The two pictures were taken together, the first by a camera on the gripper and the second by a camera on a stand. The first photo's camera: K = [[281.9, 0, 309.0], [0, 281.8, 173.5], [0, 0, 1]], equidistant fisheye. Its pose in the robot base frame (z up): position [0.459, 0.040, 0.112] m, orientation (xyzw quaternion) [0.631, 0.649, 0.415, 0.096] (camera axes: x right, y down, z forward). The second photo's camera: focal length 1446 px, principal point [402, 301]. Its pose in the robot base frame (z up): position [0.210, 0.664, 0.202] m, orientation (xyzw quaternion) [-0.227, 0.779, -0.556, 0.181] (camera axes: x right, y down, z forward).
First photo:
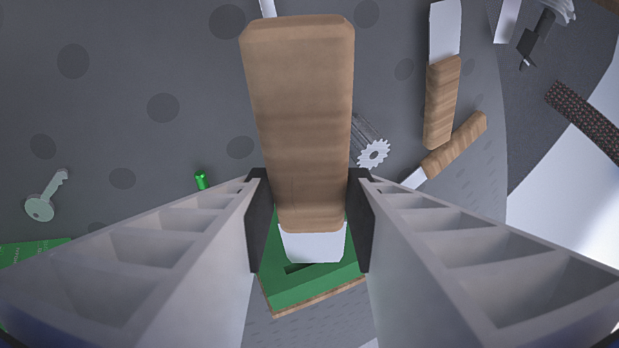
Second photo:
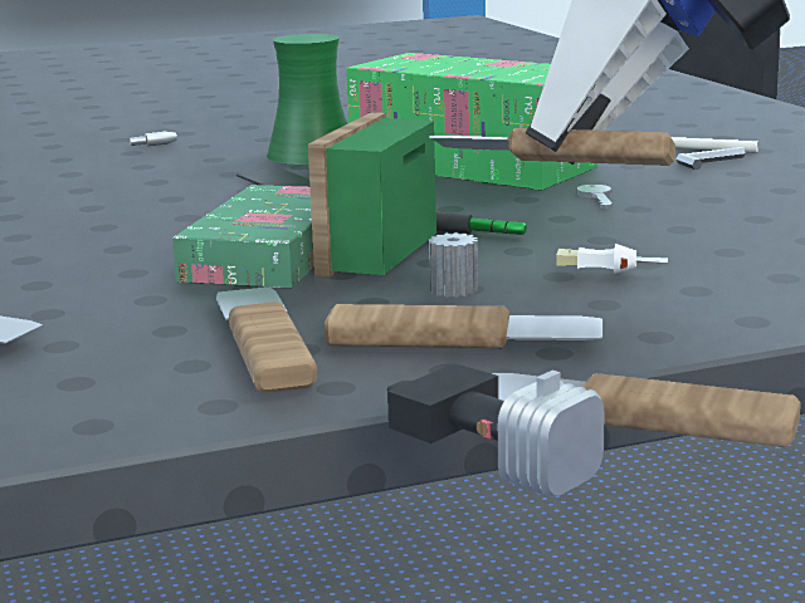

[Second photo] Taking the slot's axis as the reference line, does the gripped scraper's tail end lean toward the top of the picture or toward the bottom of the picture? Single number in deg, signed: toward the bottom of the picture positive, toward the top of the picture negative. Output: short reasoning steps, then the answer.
Tip at [436, 141]
50 mm back along its center line: [539, 145]
If it were straight, that would be at [537, 146]
The difference has a component of 1.9 px toward the top of the picture
At about 2.16 px/mm, that's 1.9 / 2.16 = 0.9 mm
Its tail end leans asin(0.9 / 50) = 1° that way, so its tip points toward the bottom of the picture
Answer: -1
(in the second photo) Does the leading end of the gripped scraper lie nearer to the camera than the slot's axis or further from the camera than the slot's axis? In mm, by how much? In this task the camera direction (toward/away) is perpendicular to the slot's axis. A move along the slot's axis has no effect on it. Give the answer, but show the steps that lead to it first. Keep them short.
The second photo: tip at [436, 141], slot at [414, 154]
The first photo: tip at [315, 262], slot at [311, 260]
Let g be the gap along the axis, d the offset away from the second photo's camera, and s the offset downward in the second photo
s ≈ -6.6 mm
In the second photo it looks 10.3 mm out along the axis: 0.94 g + 0.35 d = 10.3
In the first photo it looks 2.2 mm across the axis (right is positive): -0.99 d - 0.16 s = 2.2
Solving: g = 11.4 mm, d = -1.2 mm
Answer: 1.2 mm nearer
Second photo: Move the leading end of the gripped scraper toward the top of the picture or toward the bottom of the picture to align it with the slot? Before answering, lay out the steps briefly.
Tip at [436, 141], slot at [414, 154]
Gap along the axis ≈ 11.4 mm
Pushed straight in, it lands at [414, 140]
Its miss has a component of 13.8 px toward the top of the picture
Scale that way ≈ 2.09 px/mm
Offset = 13.8 / 2.09 = 6.6 mm
Answer: down
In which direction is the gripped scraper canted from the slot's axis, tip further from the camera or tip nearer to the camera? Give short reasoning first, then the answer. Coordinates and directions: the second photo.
If it were straight, the gripped scraper would be seen about 71° from end-on
It's seen about 73° from end-on
Its tail end leans 73 - 71 = 2° further from the camera, so its tip points nearer to the camera
Answer: nearer
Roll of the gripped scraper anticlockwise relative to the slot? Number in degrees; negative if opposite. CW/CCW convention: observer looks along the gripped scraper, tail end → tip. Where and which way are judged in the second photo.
-24
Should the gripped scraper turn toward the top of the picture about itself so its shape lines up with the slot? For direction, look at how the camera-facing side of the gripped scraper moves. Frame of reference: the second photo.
no
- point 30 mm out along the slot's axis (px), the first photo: [310, 232]
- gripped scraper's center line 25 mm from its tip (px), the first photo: [313, 238]
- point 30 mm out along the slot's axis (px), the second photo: [473, 157]
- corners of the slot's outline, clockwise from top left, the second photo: [403, 156], [425, 142], [425, 152], [403, 166]
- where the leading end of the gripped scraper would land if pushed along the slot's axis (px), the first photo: [315, 271]
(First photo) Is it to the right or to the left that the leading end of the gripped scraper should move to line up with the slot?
left
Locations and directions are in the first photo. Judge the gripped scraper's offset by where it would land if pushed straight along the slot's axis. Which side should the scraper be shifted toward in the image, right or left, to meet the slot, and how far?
Left, 2.3 mm
